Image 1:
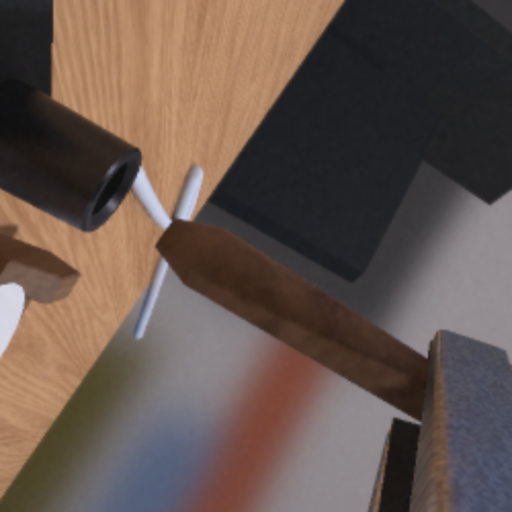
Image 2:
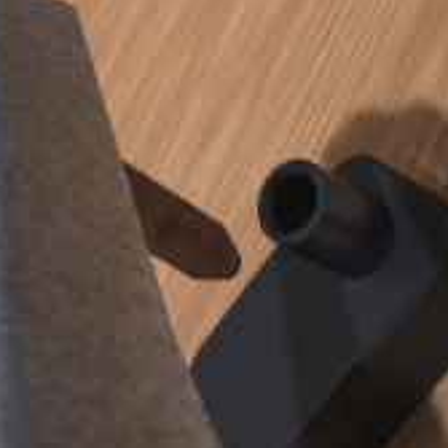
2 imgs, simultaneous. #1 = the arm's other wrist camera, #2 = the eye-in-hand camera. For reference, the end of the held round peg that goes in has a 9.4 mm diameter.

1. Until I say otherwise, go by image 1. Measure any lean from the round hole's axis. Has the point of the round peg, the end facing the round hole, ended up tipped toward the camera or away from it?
Toward the camera

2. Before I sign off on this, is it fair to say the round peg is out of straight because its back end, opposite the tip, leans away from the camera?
Yes

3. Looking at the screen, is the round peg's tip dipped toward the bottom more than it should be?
No

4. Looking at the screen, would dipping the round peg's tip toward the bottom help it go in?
Yes

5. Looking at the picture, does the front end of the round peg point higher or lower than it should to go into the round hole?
higher

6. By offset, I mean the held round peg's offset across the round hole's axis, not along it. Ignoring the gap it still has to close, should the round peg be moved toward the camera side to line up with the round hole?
No
